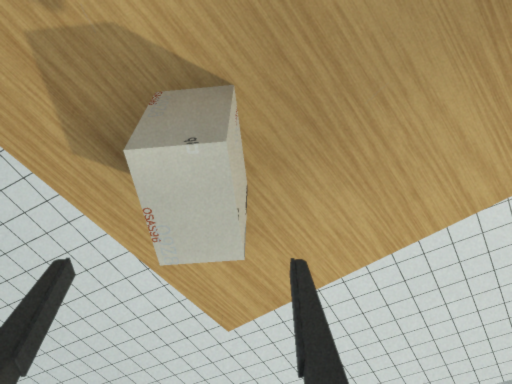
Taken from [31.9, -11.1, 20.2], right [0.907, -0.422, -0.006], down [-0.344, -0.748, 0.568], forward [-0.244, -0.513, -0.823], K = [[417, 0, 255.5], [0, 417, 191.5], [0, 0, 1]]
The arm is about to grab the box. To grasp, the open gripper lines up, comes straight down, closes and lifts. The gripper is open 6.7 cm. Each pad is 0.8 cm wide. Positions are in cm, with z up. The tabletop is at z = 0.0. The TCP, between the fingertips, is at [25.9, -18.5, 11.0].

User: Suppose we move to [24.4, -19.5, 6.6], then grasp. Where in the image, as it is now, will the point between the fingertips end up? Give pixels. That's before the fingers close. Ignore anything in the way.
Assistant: [179, 217]

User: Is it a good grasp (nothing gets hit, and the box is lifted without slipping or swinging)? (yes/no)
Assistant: no

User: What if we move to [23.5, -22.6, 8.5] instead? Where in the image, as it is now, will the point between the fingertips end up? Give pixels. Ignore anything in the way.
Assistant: [190, 305]

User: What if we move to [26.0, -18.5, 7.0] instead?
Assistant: [200, 191]

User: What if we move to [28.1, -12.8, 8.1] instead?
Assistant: [161, 40]
